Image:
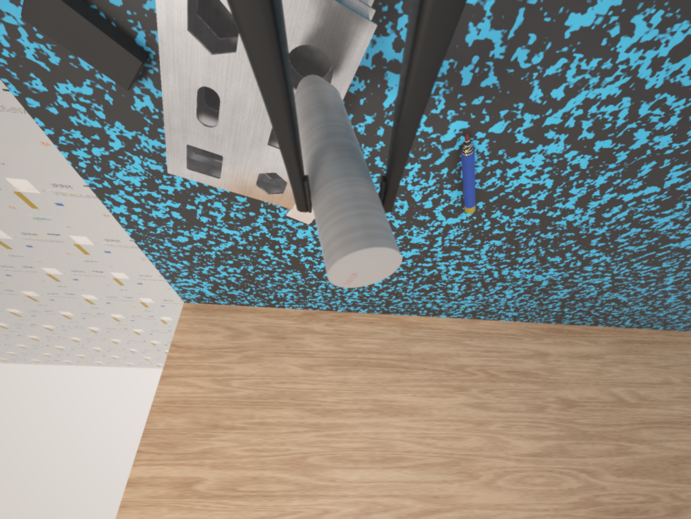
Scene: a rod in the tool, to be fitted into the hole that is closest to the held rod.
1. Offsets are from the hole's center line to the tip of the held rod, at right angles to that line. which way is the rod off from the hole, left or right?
right

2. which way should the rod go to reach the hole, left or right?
left

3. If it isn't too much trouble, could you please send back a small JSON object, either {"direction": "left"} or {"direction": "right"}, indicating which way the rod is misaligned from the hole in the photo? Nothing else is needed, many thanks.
{"direction": "right"}

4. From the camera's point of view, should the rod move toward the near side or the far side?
Toward the near side.

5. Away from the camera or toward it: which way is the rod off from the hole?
away

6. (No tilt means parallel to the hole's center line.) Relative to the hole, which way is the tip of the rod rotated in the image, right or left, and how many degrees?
Left, 13 degrees
